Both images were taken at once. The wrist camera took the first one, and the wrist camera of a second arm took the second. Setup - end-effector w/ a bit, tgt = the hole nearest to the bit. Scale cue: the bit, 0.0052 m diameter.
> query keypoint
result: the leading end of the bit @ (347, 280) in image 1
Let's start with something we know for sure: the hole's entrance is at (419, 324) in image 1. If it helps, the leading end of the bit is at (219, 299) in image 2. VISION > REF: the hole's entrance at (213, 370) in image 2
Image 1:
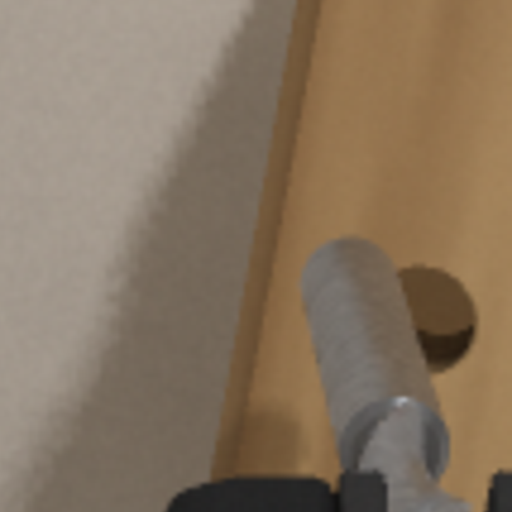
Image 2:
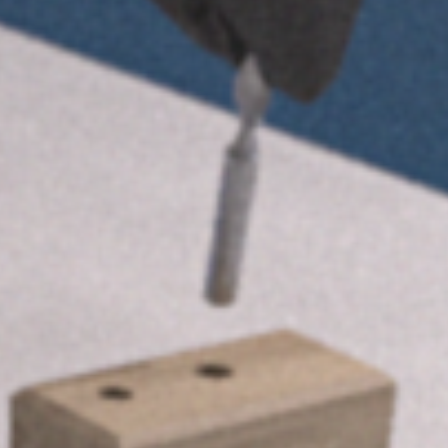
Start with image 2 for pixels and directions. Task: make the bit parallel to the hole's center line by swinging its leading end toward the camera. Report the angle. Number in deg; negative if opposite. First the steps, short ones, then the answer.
If it were straight, the bit would be seen about 71° from end-on
It's seen about 57° from end-on
Its back end leans 71 - 57 = 14° toward the camera, so its leading end points away from the camera
=> 14
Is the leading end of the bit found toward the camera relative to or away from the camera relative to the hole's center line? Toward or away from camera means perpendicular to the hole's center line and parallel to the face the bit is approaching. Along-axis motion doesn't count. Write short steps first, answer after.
Leading end at (219, 299), hole at (213, 370)
Gap along the axis ≈ 9.6 mm
Pushed straight in, it lands at (214, 359)
Its miss has a component of 11.5 px away from the camera
Scale that way ≈ 2.31 px/mm
Offset = 11.5 / 2.31 = 5.0 mm
=> Away
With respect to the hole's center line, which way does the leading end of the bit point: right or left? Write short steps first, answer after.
Leading end at (219, 299)
30 mm back along its center line: (247, 124)
If it were straight, that would be at (235, 103)
The difference has a component of 13.8 px right
At about 7.01 px/mm, that's 13.8 / 7.01 = 2.0 mm
Its back end leans asin(2.0 / 30) = 4° that way, so its leading end points left
=> Left
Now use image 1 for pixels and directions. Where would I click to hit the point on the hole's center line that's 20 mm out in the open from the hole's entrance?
(382, 390)
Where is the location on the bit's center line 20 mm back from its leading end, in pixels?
(383, 408)
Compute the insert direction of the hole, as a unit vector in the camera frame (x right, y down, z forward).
[0.21, -0.26, 0.94]
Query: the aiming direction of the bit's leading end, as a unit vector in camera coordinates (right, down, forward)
[0.00, -0.41, 0.91]
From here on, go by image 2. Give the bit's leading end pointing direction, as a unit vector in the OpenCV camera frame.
[-0.16, 0.75, 0.65]
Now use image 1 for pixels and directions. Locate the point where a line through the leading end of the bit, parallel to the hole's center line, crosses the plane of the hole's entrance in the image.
(367, 254)
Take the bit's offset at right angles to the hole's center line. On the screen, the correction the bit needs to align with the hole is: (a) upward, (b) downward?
(b) downward
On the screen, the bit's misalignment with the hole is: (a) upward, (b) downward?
(a) upward
